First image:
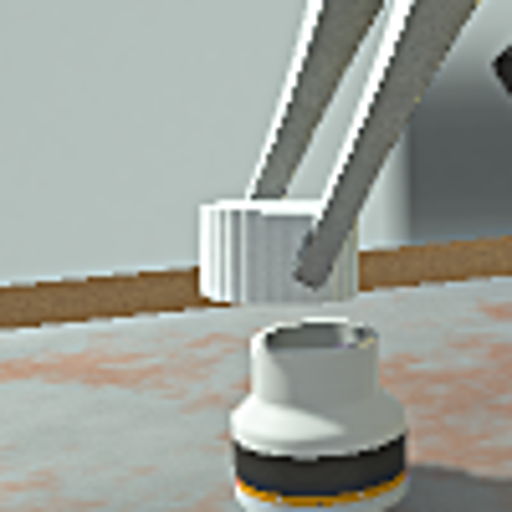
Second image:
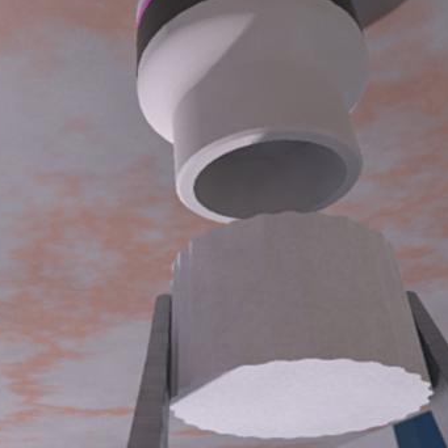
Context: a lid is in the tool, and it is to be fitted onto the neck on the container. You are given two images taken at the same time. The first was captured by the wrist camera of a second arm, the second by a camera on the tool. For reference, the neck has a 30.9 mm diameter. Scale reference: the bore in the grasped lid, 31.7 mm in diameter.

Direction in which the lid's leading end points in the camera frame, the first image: [-0.01, 0.99, 0.14]
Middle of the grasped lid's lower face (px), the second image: (281, 272)
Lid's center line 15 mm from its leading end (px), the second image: (293, 363)
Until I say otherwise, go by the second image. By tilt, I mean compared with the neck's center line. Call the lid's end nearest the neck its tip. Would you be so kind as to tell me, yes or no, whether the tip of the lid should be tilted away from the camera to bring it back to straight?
No
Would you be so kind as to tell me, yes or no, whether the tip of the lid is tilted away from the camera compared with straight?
Yes
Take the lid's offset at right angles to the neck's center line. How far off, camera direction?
9.2 mm too far from the camera.
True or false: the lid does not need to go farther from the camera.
True
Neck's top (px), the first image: (314, 335)
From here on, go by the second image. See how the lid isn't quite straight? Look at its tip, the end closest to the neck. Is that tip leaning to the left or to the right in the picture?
Right
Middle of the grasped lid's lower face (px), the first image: (280, 294)
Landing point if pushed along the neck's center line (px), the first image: (283, 342)
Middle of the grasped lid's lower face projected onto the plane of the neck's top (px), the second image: (271, 209)
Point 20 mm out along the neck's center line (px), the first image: (310, 254)
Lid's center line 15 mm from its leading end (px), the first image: (280, 231)
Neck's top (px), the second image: (269, 184)
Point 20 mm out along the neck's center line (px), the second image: (289, 302)
